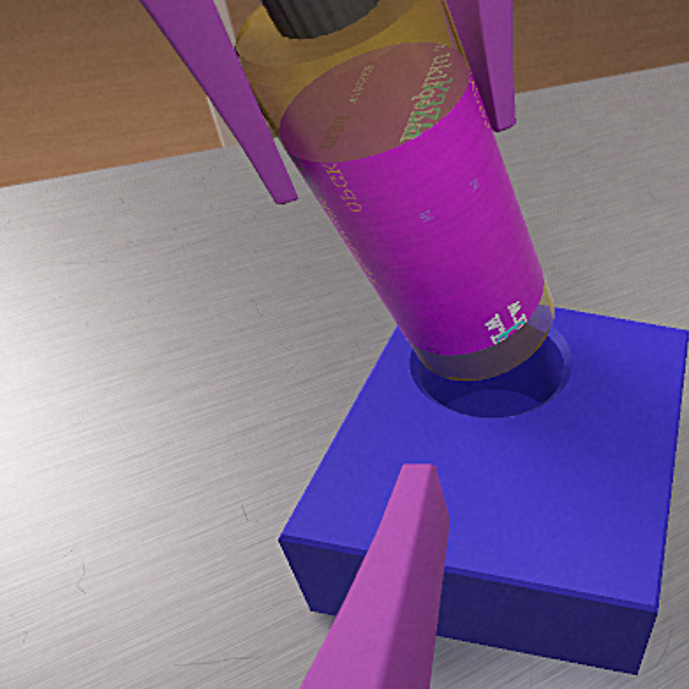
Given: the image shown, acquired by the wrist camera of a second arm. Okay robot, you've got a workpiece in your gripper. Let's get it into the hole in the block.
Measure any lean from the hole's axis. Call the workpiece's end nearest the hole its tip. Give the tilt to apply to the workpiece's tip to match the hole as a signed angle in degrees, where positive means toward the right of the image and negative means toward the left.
-17°
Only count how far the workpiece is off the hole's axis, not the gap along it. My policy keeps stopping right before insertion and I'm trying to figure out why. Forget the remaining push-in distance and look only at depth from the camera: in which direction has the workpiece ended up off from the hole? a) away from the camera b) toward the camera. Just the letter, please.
a
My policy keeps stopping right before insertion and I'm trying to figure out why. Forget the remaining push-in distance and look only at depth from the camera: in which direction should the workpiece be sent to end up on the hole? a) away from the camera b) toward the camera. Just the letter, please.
b
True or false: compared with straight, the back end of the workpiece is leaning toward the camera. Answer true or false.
true
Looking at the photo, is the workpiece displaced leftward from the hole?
Yes
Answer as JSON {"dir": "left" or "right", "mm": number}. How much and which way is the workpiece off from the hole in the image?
{"dir": "left", "mm": 1.2}
